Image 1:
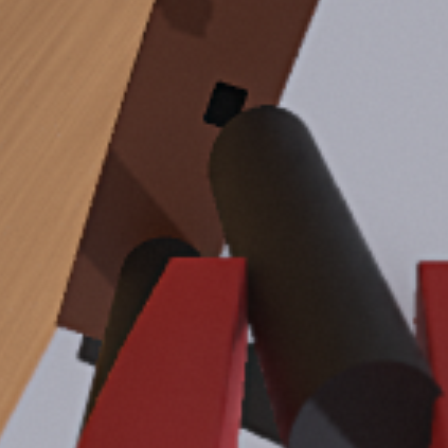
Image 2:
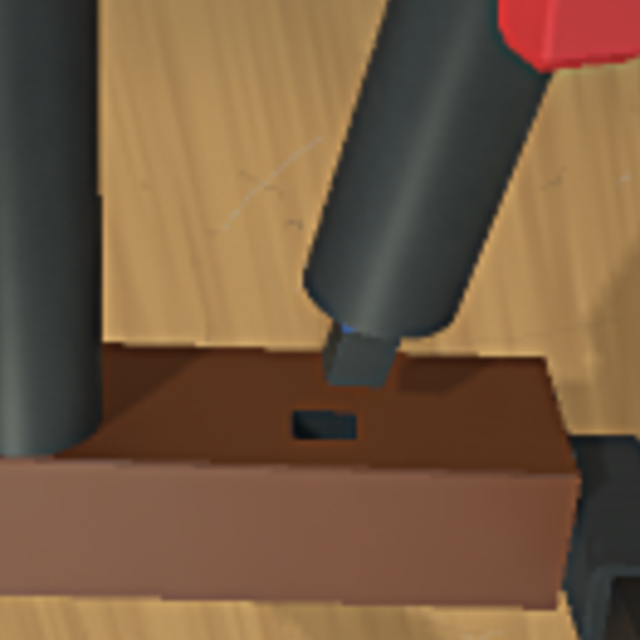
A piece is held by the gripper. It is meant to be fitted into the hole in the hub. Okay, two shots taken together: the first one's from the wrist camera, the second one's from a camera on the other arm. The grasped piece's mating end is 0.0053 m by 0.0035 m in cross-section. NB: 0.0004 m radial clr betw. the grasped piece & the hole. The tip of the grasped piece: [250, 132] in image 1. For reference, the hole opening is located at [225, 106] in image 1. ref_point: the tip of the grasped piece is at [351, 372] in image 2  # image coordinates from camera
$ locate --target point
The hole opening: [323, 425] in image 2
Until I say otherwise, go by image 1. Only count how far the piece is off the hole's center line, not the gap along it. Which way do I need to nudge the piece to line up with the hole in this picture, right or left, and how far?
Left, 3.4 mm

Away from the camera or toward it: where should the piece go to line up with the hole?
Away from it

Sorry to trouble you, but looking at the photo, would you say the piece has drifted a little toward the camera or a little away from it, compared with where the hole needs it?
toward
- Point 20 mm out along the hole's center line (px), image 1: [210, 187]

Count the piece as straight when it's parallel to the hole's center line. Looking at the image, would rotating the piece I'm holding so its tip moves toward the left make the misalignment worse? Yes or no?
Yes

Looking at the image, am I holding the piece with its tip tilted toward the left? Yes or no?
Yes
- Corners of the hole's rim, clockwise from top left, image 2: [290, 410], [355, 412], [357, 441], [291, 438]

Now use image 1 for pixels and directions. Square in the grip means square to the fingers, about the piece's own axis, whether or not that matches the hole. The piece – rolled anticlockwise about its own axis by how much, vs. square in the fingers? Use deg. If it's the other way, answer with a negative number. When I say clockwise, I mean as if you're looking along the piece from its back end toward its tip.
-11
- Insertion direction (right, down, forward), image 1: [-0.01, -0.55, 0.83]
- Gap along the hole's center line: 8.4 mm

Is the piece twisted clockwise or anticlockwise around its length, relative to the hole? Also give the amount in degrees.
Anticlockwise, 8°

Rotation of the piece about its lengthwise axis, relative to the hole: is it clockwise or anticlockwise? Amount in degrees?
Anticlockwise, 8°
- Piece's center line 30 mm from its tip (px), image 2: [450, 94]
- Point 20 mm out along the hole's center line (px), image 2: [338, 238]
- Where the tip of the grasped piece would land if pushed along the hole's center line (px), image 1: [254, 101]
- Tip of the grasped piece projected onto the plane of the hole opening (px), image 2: [345, 448]
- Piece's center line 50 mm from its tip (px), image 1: [334, 351]
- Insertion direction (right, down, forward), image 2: [-0.06, 0.89, 0.45]

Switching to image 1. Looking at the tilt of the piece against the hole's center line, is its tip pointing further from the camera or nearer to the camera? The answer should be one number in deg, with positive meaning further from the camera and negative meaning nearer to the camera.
8

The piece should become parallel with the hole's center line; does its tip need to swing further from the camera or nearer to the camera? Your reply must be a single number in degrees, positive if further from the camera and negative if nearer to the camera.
-8
